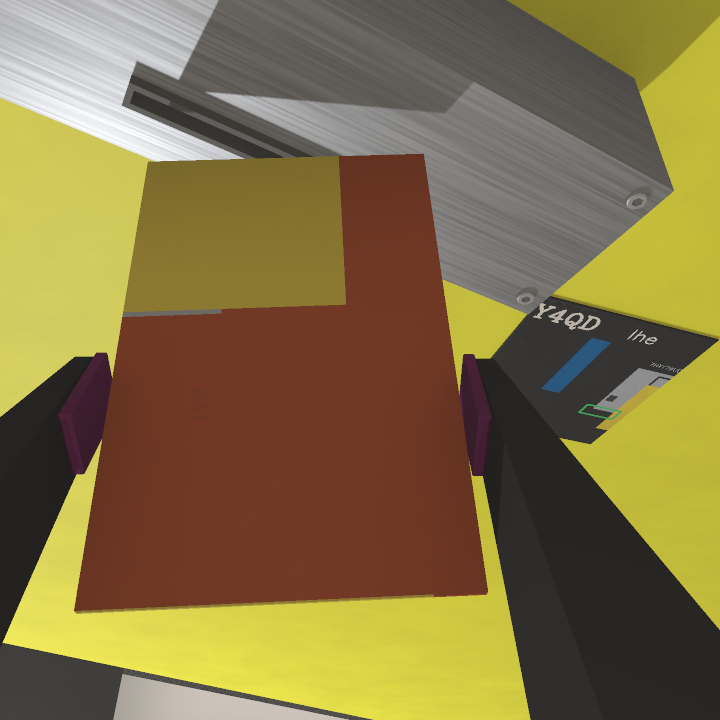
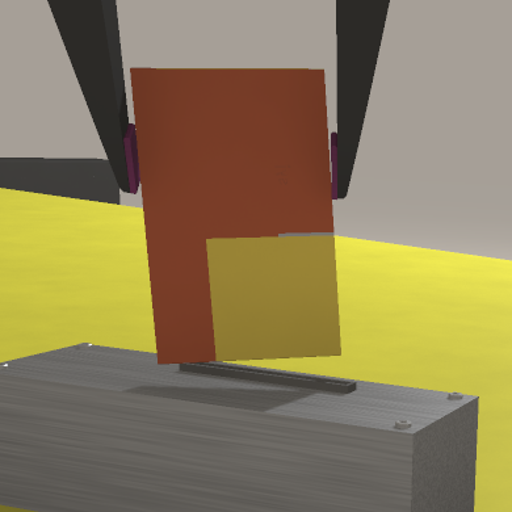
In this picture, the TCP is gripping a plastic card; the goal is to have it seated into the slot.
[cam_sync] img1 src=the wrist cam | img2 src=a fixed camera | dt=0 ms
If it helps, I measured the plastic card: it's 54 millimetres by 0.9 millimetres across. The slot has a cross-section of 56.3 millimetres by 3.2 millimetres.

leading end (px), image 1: (286, 158)
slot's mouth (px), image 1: (268, 157)
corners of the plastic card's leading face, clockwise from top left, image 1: (155, 160), (416, 153), (416, 156), (156, 164)
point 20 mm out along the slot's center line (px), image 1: (258, 225)
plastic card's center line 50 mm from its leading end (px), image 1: (284, 372)
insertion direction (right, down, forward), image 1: [0.02, -0.81, 0.59]
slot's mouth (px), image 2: (266, 372)
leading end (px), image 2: (251, 359)
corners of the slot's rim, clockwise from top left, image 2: (185, 362), (191, 360), (350, 382), (346, 384)
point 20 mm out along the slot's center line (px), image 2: (266, 308)
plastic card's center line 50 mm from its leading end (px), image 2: (238, 194)
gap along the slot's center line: 4.7 mm
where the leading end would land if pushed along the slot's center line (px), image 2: (251, 374)
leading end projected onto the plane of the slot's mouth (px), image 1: (288, 143)
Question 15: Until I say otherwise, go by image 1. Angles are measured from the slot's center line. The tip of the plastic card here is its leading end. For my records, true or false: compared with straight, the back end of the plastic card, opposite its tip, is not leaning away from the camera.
False
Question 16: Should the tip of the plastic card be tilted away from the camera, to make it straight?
Yes
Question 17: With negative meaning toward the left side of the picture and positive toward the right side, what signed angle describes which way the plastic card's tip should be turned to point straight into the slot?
+4°
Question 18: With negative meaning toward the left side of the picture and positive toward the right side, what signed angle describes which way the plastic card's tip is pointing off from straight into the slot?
-4°
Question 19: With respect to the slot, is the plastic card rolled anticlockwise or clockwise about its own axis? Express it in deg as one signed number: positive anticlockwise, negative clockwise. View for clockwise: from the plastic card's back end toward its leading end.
29
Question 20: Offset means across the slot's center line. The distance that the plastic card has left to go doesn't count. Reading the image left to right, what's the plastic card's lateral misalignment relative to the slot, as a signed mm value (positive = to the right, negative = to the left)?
+3.6 mm
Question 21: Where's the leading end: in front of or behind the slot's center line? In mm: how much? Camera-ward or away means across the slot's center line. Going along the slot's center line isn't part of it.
in front, 4.2 mm
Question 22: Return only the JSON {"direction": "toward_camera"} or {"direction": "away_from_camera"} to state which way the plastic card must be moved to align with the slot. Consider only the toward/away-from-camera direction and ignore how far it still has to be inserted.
{"direction": "away_from_camera"}
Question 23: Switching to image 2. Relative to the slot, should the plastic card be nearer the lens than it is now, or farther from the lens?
Farther
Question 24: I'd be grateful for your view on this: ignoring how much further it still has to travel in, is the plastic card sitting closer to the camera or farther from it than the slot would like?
closer
